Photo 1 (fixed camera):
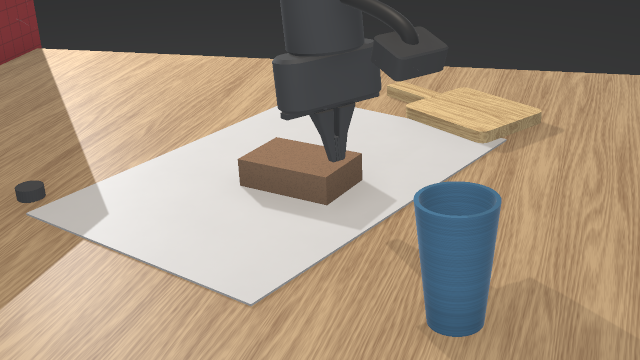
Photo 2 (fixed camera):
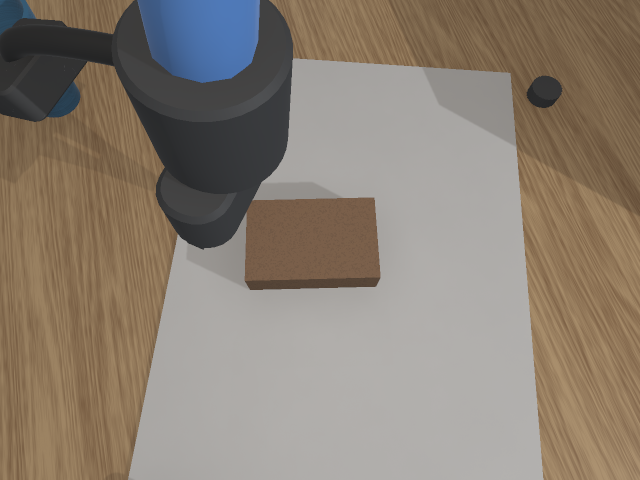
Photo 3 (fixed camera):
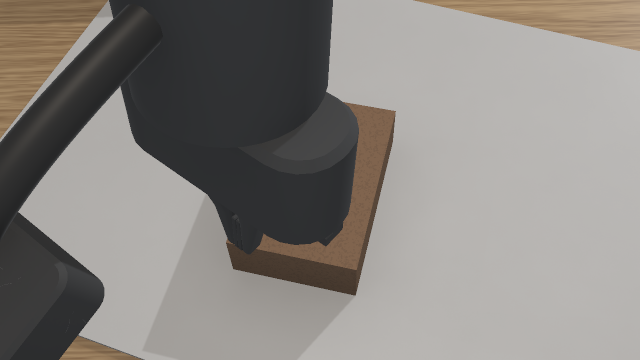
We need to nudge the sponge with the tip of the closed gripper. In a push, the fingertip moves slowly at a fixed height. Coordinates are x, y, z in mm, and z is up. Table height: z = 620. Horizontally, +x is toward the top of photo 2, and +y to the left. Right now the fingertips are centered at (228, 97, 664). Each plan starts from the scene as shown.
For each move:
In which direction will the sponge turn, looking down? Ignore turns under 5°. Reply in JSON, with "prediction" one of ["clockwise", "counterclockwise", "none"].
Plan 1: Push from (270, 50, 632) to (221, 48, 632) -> {"prediction": "counterclockwise"}
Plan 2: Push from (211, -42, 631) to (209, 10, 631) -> {"prediction": "none"}
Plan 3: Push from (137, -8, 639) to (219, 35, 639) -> {"prediction": "counterclockwise"}
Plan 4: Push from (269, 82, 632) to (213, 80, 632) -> {"prediction": "counterclockwise"}
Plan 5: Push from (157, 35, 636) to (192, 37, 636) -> {"prediction": "none"}
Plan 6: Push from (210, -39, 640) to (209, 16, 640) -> {"prediction": "none"}
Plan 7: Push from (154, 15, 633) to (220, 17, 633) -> {"prediction": "counterclockwise"}
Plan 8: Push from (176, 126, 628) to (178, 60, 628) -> {"prediction": "counterclockwise"}
